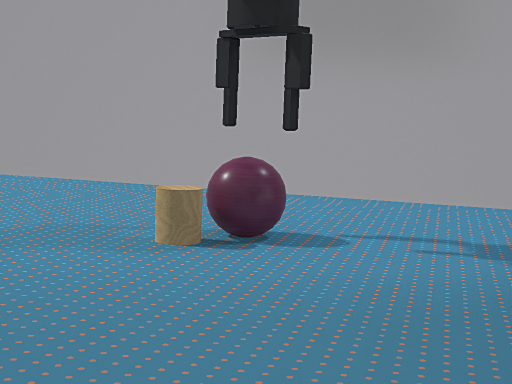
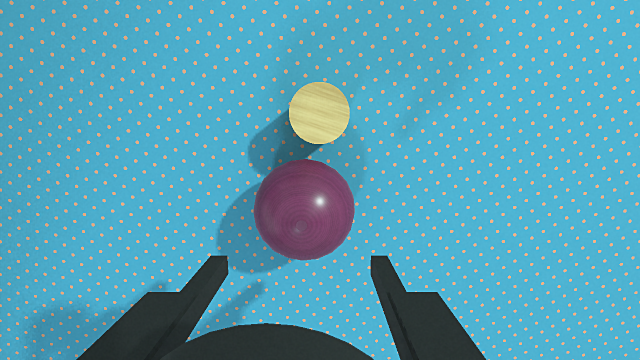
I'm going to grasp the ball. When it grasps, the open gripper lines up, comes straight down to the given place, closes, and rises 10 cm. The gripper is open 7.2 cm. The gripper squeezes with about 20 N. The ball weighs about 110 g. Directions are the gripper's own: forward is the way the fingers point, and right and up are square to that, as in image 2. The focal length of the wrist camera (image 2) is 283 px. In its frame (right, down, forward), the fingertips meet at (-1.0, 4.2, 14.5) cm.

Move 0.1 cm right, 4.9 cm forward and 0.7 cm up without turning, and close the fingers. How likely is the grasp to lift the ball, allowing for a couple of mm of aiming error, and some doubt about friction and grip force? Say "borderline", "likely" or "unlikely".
borderline

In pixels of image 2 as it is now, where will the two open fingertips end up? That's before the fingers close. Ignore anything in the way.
(252, 219) and (359, 220)

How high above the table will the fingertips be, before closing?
4.7 cm

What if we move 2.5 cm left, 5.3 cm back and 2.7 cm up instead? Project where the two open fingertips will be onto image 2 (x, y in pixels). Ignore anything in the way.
(88, 260) and (321, 261)

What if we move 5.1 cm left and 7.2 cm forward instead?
(191, 218) and (285, 218)

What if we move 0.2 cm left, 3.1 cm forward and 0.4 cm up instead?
(241, 234) and (358, 234)

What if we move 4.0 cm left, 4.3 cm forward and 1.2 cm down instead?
(190, 249) and (298, 249)

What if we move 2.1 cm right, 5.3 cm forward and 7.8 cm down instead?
(284, 327) and (381, 327)

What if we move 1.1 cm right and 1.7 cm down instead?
(251, 294) and (389, 294)

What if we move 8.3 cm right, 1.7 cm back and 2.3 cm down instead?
(398, 325) and (552, 326)
